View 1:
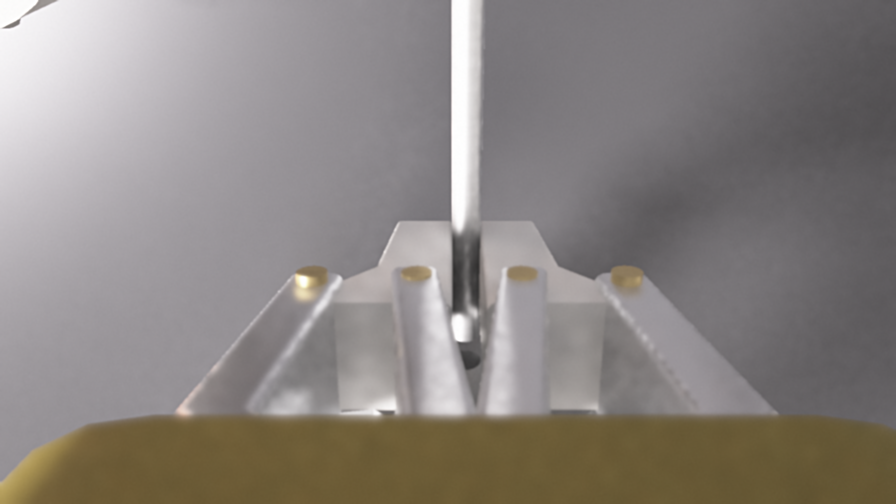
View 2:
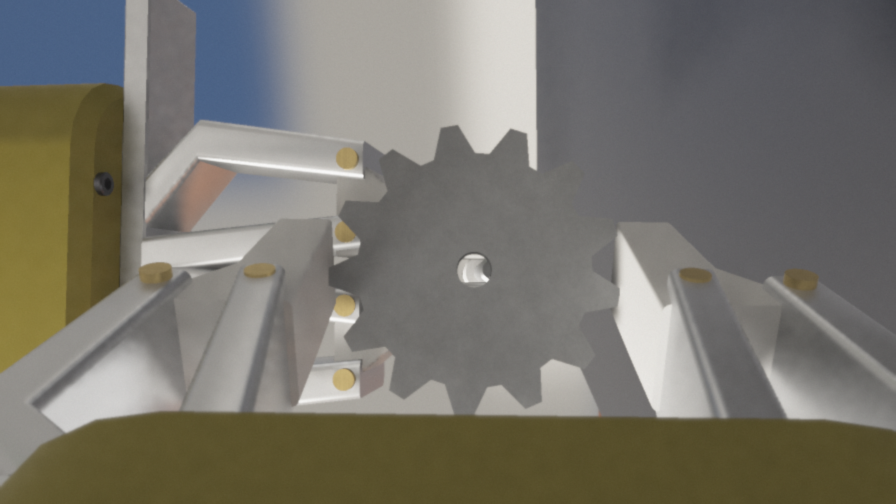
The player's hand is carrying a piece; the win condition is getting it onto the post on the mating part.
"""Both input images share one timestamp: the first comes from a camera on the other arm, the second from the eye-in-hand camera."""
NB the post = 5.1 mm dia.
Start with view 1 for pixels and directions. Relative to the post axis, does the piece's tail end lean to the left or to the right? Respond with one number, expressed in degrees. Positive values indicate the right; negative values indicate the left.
1
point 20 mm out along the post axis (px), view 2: (497, 268)
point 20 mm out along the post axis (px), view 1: (464, 416)
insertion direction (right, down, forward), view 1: [0.00, -0.87, -0.49]
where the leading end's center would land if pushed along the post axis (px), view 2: (473, 271)
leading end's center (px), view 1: (463, 360)
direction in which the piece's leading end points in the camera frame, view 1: [-0.02, -0.88, -0.47]
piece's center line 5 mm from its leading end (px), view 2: (474, 270)
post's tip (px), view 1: (465, 335)
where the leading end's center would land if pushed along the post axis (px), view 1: (464, 347)
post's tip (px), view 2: (492, 269)
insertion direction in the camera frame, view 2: [0.01, 0.03, 1.00]
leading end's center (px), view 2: (474, 270)
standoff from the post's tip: 3 mm
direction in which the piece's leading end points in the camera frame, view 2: [0.03, 0.05, 1.00]
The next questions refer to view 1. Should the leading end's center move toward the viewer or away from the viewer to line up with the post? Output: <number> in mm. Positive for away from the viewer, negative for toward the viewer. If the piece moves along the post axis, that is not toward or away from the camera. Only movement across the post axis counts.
4
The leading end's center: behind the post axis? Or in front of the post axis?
in front
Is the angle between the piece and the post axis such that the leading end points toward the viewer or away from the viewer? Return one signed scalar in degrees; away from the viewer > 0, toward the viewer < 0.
1
